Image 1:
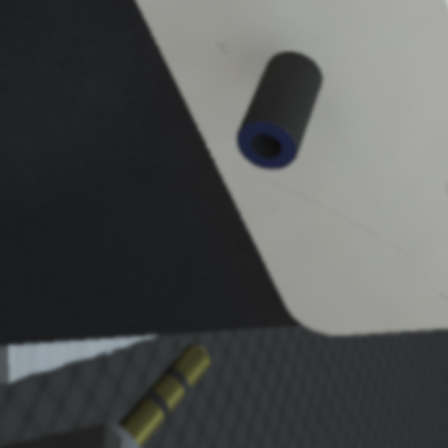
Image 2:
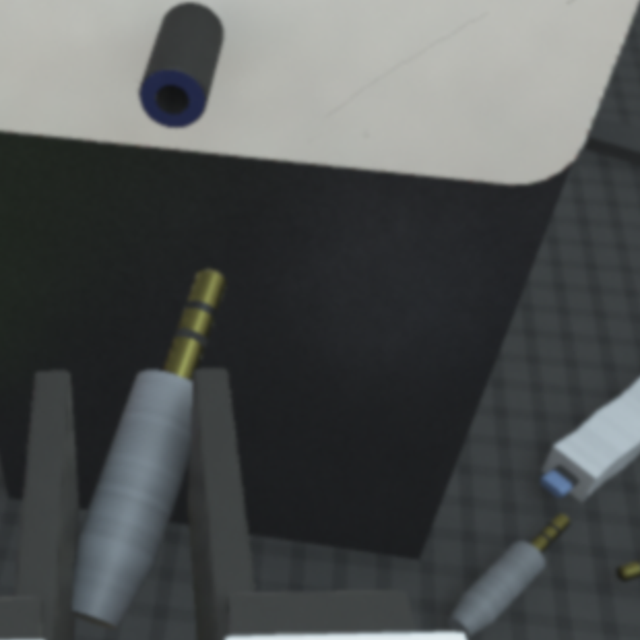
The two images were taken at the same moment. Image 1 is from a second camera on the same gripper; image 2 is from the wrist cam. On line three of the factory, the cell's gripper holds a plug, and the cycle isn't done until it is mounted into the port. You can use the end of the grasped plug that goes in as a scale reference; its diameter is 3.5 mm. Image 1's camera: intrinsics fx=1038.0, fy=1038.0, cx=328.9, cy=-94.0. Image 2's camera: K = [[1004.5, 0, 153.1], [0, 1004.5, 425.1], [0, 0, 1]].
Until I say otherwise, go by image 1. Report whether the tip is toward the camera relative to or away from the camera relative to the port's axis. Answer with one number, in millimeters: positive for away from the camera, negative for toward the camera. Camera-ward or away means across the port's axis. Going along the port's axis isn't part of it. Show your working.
Image 1: tip at [200, 353], port at [266, 146]
Image 2: tip at [213, 275], port at [172, 99]
Let g be the gap along the axis, d the offset away from image 1's camera, and s the offset to the right in image 1
s ≈ 1.5 mm
In image 1 it looks 24.2 mm out along the axis: 0.7 g + 0.71 d - 0.01 s = 24.2
In image 2 it looks 9.7 mm across the axis (right is positive): 0.92 d + 0.39 s = 9.7
Solving: g = 24.5 mm, d = 9.9 mm
Answer: +9.9

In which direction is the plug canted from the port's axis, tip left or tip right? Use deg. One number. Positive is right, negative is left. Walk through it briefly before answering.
Tip at [200, 353]
10 mm back along its center line: [143, 419]
If it were straight, that would be at [171, 432]
The difference has a component of 30.6 px left
At about 9.37 px/mm, that's 30.6 / 9.37 = 3.3 mm
Its rear end leans asin(3.3 / 10) = 19° that way, so its tip points right
Answer: +19
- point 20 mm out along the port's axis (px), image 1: [220, 264]
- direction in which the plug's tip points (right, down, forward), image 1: [0.52, -0.38, 0.77]
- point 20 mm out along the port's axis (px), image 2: [140, 205]
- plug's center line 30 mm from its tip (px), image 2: [123, 531]
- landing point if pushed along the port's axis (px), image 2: [242, 140]
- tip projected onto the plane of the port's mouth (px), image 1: [257, 200]
